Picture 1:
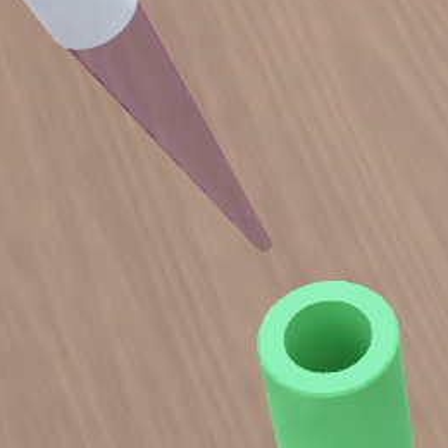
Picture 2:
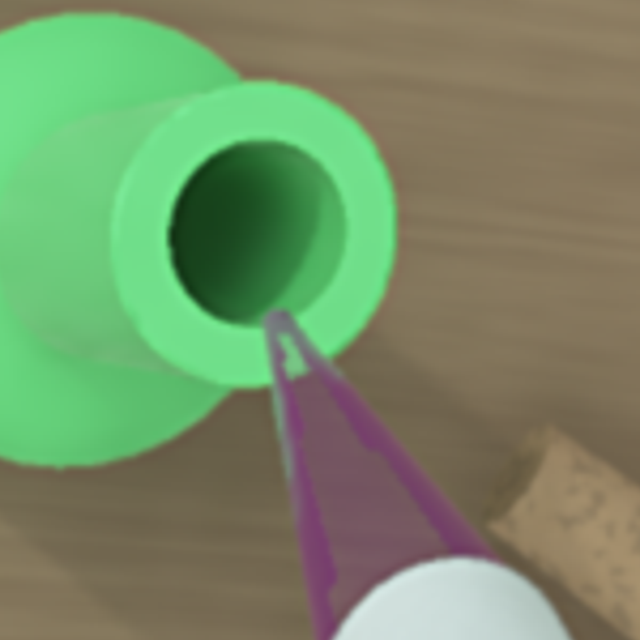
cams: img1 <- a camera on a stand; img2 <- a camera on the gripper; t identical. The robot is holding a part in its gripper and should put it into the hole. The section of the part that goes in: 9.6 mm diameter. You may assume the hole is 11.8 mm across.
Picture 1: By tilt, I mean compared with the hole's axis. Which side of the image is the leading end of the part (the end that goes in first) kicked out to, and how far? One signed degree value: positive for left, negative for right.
-16°

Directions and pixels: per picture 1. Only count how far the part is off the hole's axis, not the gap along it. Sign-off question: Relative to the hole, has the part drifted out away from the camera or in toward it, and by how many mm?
Out away from the camera, 1.6 mm

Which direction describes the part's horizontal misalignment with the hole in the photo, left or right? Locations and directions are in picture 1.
Left

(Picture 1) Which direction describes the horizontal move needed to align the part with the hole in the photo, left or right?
Right

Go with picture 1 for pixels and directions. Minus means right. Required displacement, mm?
-5.9 mm
